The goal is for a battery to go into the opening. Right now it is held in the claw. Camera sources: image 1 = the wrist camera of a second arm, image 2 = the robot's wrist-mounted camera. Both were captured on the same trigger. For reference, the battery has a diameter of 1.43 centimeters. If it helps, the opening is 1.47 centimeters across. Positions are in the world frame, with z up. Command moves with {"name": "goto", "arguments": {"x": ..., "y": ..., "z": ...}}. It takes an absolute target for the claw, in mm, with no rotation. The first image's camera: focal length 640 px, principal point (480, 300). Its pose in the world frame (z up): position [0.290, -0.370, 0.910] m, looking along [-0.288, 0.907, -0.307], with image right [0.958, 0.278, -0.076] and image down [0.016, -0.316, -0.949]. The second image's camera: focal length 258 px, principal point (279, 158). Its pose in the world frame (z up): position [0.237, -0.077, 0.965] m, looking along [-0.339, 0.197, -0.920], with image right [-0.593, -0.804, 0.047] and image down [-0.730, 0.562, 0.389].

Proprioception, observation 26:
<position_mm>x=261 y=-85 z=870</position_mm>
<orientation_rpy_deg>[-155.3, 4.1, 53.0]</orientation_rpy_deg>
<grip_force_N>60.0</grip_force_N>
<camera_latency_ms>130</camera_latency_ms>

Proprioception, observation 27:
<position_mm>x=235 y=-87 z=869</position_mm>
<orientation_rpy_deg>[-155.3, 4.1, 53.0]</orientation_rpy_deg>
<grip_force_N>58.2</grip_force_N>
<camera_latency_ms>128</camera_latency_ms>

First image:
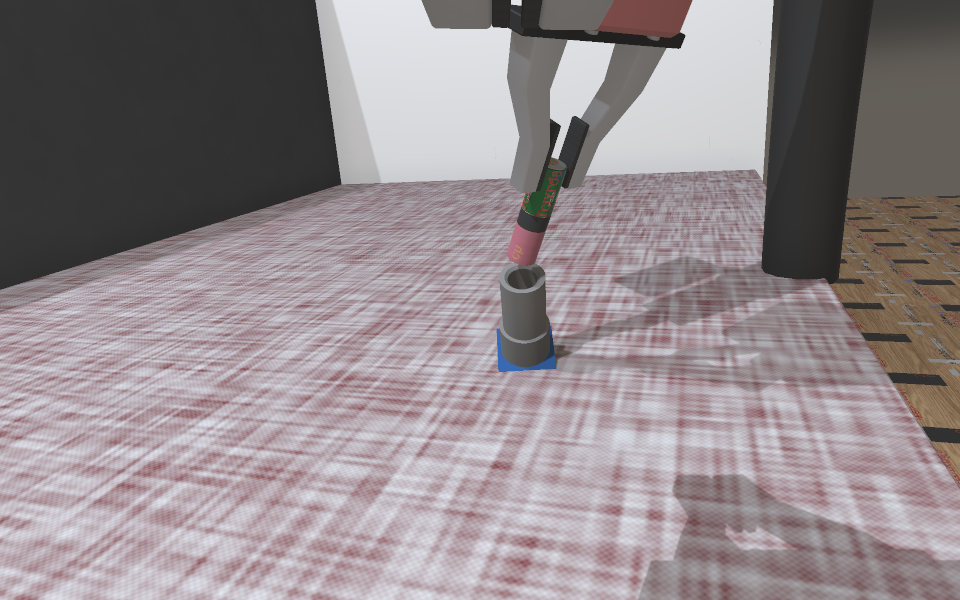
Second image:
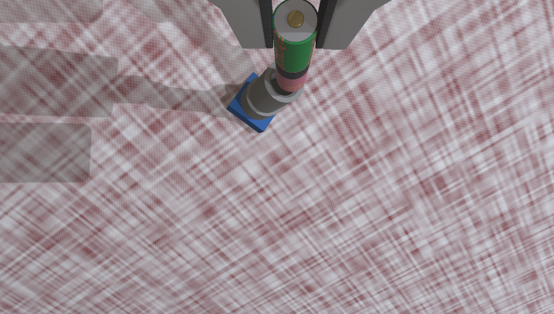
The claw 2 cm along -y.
{"name": "goto", "arguments": {"x": 235, "y": -107, "z": 869}}
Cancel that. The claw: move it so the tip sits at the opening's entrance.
{"name": "goto", "arguments": {"x": 234, "y": -83, "z": 858}}
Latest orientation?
[-155.3, 4.1, 53.0]
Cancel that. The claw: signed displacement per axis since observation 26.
x=-26 y=-2 z=-1
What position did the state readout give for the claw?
x=235 y=-87 z=869
